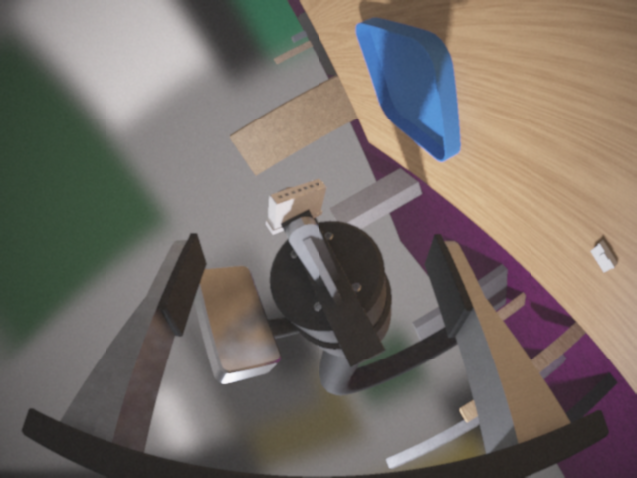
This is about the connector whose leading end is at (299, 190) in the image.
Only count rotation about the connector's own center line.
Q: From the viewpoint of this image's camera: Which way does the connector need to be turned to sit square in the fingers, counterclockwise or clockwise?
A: Clockwise
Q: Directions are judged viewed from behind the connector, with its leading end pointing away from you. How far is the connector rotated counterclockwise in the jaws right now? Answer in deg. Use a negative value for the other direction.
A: -10
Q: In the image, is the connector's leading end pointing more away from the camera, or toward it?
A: Toward
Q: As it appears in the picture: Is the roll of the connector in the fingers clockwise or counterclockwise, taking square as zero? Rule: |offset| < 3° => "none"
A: Counterclockwise
